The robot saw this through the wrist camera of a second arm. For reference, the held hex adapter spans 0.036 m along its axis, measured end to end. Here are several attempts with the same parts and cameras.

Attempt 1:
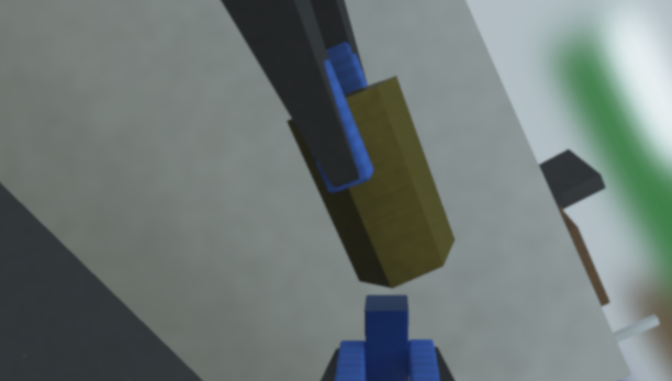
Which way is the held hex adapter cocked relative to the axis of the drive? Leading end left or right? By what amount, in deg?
21° right
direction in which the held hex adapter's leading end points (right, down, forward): [0.35, 0.87, 0.35]

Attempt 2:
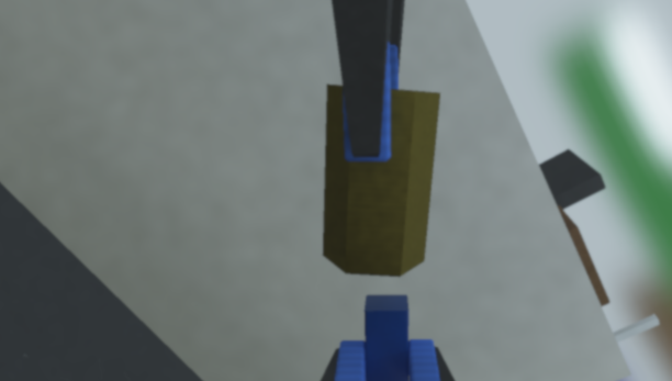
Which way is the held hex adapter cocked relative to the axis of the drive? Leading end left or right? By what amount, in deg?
4° left
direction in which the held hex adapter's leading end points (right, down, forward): [-0.07, 0.95, 0.32]

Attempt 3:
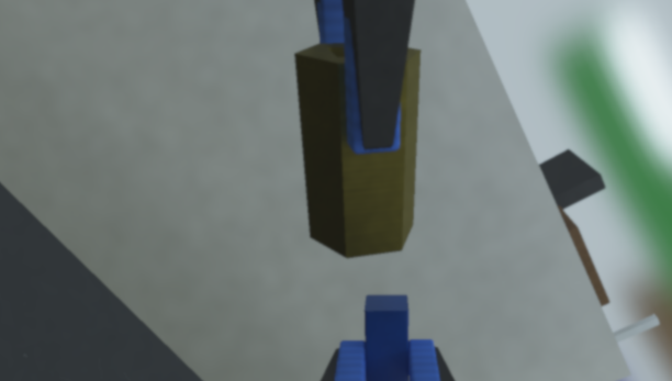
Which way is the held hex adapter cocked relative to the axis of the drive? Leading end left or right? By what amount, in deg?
1° left
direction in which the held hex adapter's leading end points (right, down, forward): [-0.02, 0.86, 0.52]

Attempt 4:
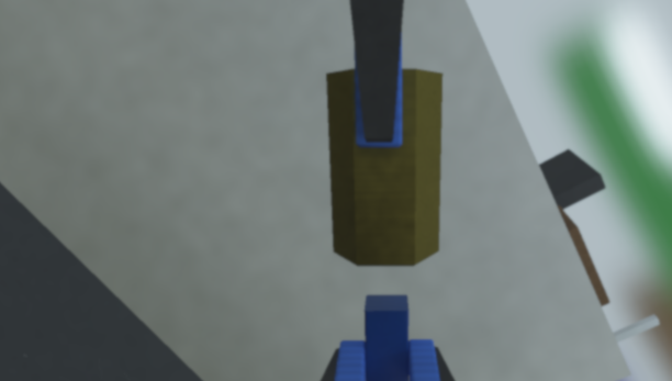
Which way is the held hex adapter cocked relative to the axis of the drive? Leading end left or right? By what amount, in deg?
0°
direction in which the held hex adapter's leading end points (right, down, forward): [0.00, 0.96, 0.27]

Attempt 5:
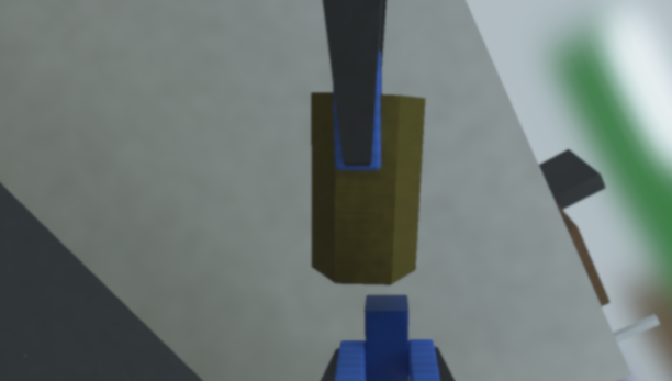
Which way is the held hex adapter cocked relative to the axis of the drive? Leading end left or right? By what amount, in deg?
3° left
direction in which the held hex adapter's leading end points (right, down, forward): [-0.04, 0.96, 0.27]
